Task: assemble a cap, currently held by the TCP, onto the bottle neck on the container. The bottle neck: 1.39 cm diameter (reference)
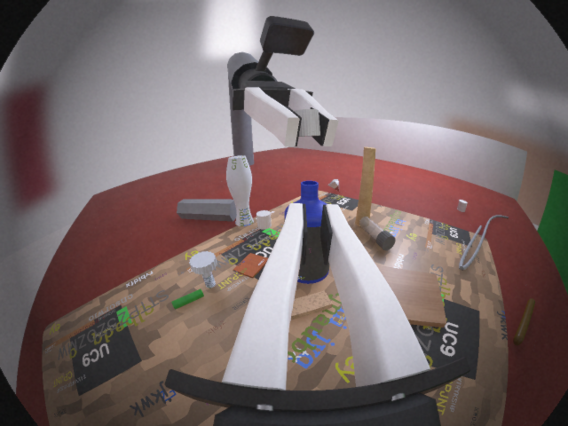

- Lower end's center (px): [307, 136]
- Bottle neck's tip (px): [309, 182]
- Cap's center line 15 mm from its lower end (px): [305, 116]
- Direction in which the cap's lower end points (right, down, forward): [0.09, 0.92, 0.37]
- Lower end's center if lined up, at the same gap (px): [309, 136]
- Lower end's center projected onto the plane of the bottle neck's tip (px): [307, 182]
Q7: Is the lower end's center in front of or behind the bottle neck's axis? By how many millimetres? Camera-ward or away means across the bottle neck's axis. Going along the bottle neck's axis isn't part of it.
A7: Can't tell exactly from this view: probably between 4.0 mm in front and 8.0 mm behind. A closer look or another angle would help.
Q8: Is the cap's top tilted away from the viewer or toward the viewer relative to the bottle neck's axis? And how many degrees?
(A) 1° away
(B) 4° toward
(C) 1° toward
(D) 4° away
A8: D
